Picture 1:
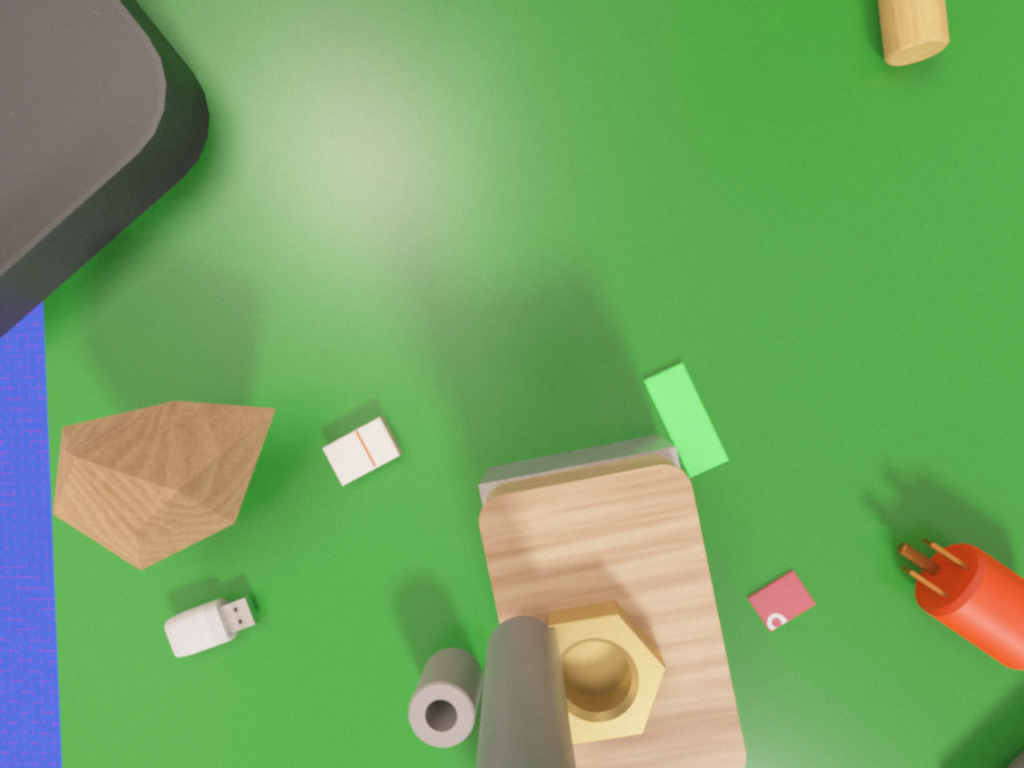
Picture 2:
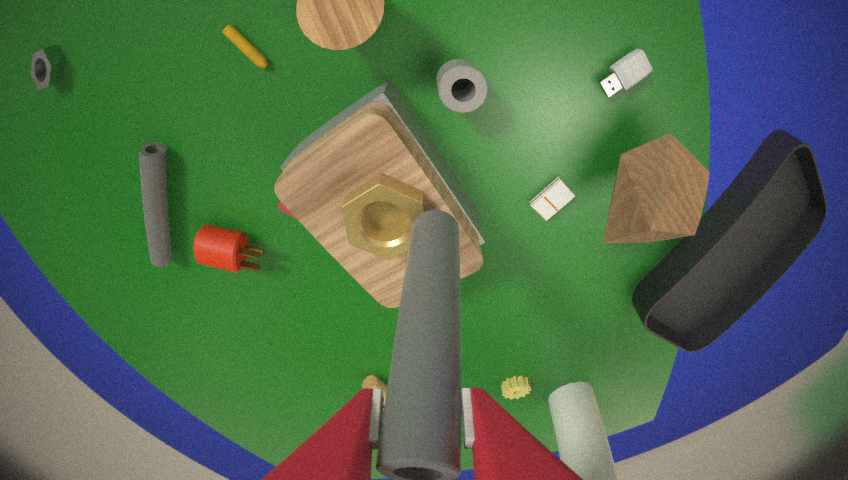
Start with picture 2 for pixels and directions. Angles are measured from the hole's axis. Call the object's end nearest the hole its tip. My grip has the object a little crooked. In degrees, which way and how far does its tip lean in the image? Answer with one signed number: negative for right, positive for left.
-3.6°

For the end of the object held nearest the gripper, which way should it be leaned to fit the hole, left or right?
right

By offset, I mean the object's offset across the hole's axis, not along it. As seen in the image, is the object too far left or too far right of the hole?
Too far right

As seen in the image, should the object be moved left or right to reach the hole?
Left
